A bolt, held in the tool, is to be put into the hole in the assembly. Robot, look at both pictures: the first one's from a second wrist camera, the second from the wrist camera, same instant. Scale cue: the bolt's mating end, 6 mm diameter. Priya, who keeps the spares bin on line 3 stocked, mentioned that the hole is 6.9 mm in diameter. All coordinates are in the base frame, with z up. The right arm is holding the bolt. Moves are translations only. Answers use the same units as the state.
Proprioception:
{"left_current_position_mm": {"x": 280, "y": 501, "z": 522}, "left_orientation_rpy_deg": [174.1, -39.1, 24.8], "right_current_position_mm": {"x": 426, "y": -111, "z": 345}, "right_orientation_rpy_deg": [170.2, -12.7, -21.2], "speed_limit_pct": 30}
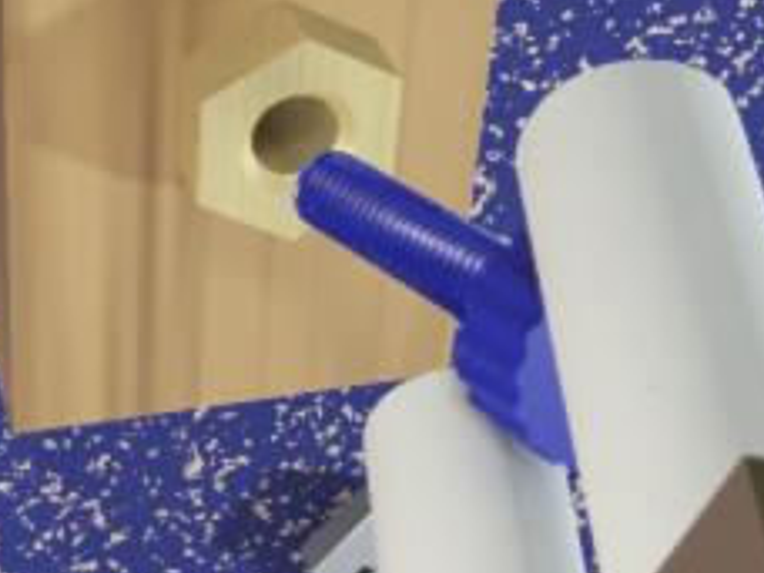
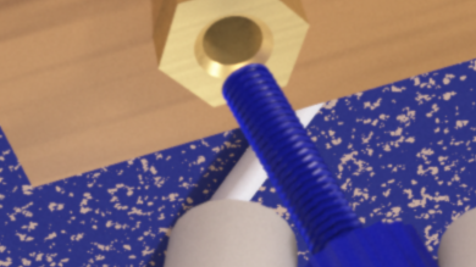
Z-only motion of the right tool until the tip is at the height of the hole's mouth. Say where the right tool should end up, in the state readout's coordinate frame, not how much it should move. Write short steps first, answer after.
Now at {"x": 426, "y": -111, "z": 345}
Move by {"x": 0, "y": 0, "z": -6}
x: 426 + 0 = 426
y: -111 + 0 = -111
z: 345 - 6 = 339
=> {"x": 426, "y": -111, "z": 339}
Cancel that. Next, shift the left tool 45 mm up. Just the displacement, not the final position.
{"x": 0, "y": 0, "z": 45}
